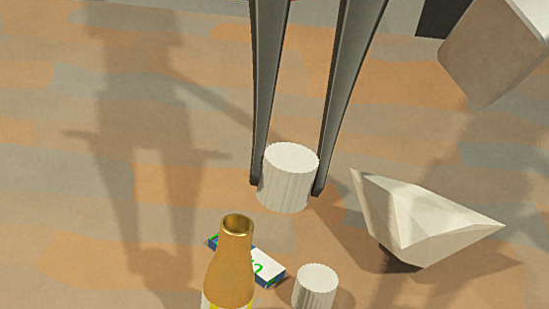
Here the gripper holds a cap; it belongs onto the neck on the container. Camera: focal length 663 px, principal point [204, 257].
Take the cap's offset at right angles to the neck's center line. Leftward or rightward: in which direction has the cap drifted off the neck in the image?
Rightward
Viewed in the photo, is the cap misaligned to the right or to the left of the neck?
Right
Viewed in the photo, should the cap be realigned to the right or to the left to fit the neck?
Left
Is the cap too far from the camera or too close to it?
Too close to the camera, by 3.1 mm.
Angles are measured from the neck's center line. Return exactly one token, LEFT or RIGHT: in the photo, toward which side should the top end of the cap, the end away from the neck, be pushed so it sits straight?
LEFT
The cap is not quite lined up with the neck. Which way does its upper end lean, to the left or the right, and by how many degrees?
To the right, 3°
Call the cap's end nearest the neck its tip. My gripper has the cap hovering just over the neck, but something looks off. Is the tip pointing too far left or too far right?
Too far left.
